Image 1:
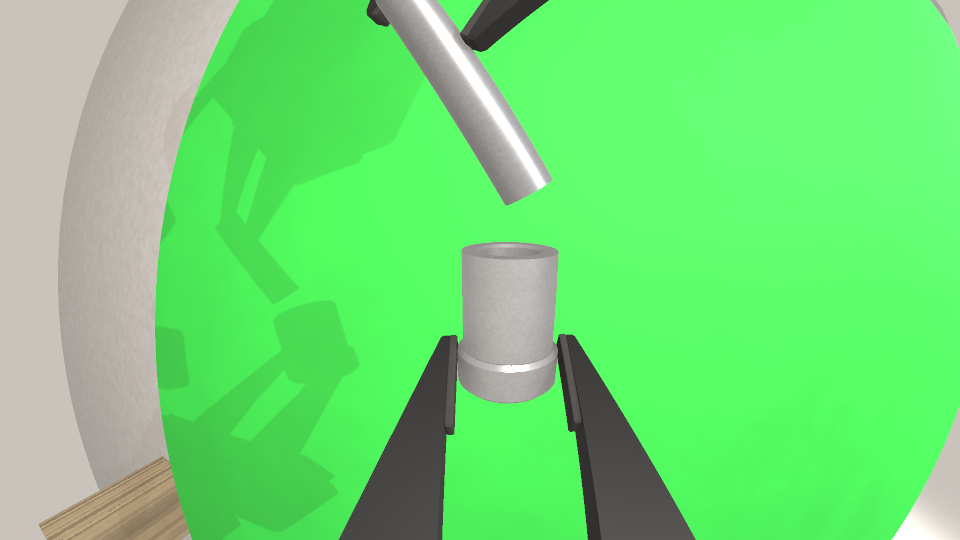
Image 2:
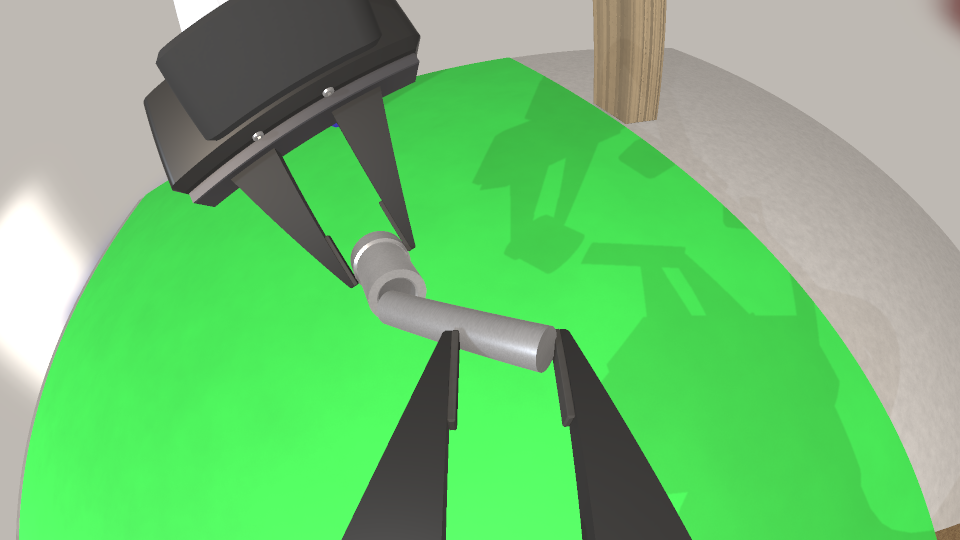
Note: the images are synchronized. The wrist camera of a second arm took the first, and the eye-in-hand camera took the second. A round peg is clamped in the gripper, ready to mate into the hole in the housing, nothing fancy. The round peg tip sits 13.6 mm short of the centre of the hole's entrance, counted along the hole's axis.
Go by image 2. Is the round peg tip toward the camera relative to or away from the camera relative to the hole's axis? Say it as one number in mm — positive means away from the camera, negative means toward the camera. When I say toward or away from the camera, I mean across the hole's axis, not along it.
-7
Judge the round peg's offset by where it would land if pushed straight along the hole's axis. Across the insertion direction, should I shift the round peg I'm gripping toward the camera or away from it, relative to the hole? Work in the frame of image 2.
I should shift it away from the camera.
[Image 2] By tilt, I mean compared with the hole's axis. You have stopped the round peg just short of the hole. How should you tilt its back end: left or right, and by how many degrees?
Left, 30°
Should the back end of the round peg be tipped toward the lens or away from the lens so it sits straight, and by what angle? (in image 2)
Away from the lens, 6°
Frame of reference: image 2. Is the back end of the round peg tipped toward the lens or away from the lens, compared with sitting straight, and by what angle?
Toward the lens, 6°
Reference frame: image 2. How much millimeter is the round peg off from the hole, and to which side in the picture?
4 mm to the left
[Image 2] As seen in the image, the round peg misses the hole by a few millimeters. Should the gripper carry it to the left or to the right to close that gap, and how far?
To the right, 4 mm
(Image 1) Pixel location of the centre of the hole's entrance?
(510, 249)
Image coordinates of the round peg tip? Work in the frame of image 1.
(528, 191)
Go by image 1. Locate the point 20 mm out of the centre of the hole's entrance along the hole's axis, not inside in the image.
(511, 163)
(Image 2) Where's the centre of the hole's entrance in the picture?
(397, 296)
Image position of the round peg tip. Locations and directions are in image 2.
(390, 307)
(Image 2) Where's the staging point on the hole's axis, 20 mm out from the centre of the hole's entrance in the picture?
(414, 328)
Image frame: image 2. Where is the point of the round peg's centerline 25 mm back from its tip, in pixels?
(447, 324)
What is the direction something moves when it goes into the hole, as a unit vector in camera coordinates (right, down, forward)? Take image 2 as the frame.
[-0.46, -0.46, 0.76]
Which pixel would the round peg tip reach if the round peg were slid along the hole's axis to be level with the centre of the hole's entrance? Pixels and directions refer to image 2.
(381, 286)
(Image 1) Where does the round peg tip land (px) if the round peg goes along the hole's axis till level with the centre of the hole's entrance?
(527, 256)
